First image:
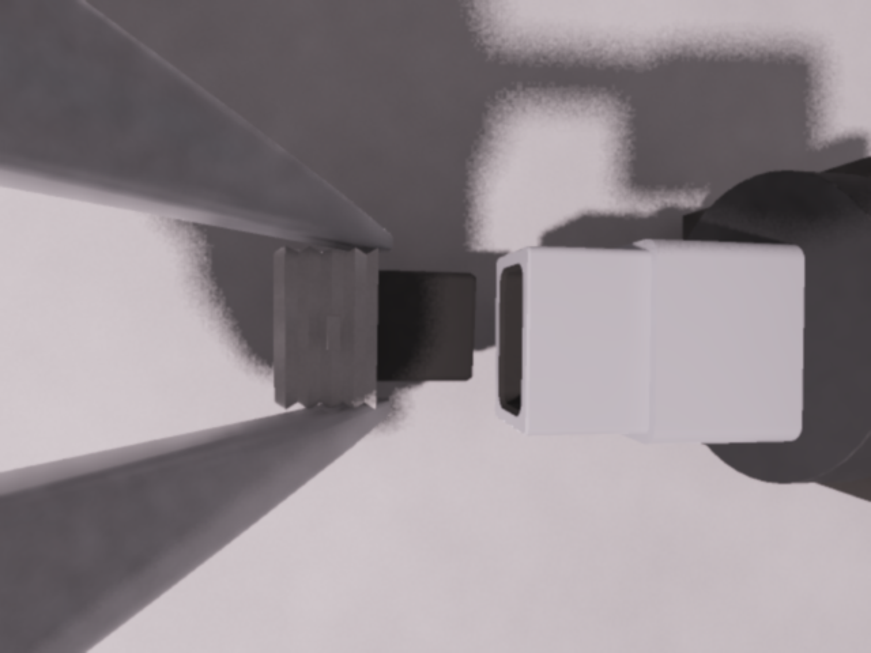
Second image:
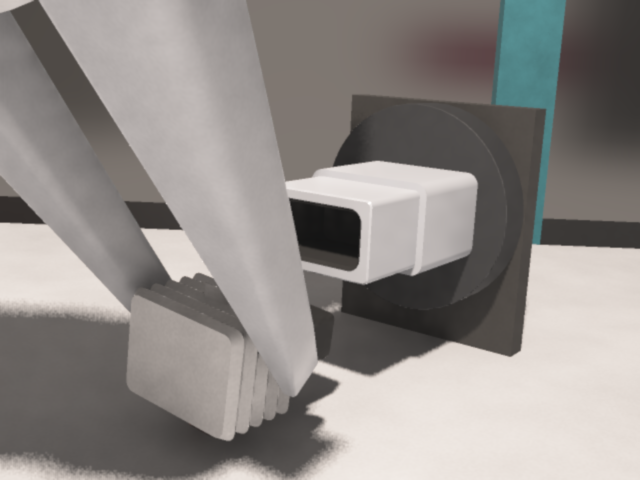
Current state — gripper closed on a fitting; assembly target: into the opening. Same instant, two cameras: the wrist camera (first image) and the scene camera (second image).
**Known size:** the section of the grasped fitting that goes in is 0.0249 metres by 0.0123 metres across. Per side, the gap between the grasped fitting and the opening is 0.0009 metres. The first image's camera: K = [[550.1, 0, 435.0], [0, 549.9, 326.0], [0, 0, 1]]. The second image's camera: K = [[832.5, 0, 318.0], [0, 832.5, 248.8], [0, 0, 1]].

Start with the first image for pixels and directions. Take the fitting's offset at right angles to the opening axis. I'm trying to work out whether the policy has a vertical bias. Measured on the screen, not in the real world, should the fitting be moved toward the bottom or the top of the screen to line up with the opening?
Bottom

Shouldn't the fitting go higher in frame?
No

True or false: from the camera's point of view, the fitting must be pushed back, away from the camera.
False
